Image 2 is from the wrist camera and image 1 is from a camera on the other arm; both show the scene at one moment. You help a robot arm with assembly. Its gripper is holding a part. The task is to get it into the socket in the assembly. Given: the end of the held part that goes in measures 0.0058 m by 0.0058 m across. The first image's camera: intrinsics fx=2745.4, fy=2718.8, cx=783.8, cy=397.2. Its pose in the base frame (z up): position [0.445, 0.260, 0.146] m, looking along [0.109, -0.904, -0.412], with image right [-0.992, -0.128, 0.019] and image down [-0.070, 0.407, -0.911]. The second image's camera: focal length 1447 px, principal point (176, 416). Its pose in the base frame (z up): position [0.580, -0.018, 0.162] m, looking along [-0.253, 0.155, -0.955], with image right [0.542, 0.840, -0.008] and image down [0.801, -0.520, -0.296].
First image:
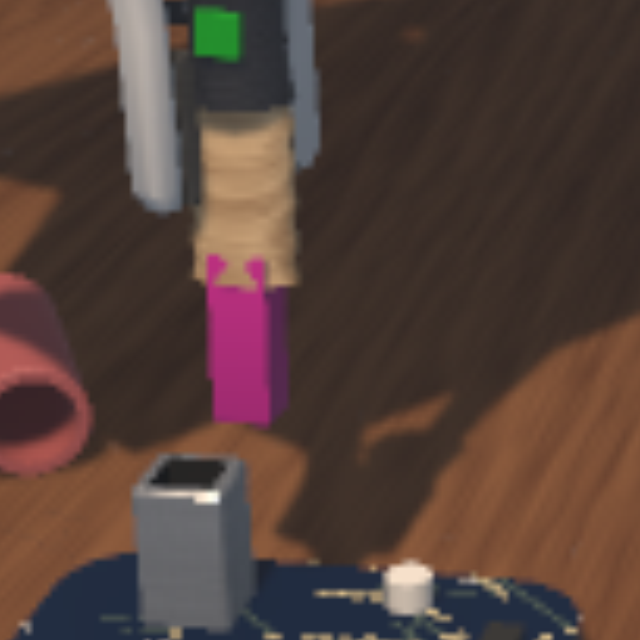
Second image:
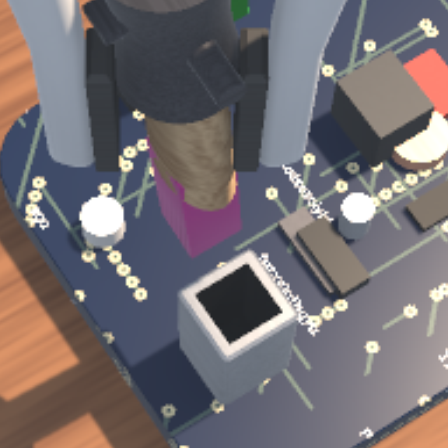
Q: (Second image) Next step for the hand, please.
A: Tilt the part's rear end 4 degrees right and 3 degrees away from the camera, pivoting on its leading end. Turn it 2 degrees counterclockwise, as seen from its rear end. Move the part 4 mm right and 6 mm toward the camera. Then slide it straight in.

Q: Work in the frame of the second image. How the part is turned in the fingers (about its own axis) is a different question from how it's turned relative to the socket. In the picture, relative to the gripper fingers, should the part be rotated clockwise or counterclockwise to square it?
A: It should be rotated clockwise.

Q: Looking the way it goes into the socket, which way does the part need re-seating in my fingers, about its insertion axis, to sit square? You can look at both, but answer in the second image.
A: Clockwise
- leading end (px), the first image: (251, 413)
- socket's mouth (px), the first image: (189, 473)
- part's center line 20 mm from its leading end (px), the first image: (244, 225)
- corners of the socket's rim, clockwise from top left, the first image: (168, 457), (230, 461), (210, 489), (146, 485)
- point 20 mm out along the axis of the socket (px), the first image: (175, 294)
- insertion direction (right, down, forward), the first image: [-0.02, 0.91, 0.41]
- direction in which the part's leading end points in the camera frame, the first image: [-0.03, 0.94, 0.34]
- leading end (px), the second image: (201, 222)
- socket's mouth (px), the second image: (238, 303)
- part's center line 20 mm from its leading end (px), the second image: (188, 134)
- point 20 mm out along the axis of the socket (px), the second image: (245, 221)
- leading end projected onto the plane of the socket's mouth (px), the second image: (201, 251)
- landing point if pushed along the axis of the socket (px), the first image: (256, 478)

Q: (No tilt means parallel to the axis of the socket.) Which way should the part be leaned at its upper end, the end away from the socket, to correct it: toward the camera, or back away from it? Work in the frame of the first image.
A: Toward the camera
